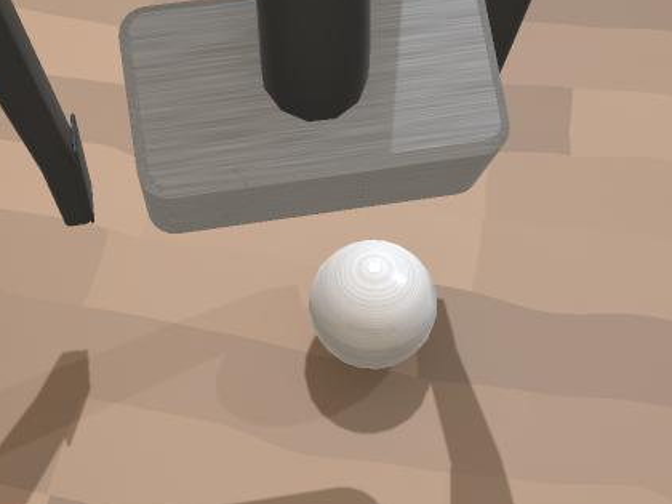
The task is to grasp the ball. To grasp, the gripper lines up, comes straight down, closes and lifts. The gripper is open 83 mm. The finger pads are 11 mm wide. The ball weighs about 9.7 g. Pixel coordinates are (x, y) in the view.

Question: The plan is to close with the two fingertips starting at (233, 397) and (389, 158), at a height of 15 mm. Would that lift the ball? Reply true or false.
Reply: false
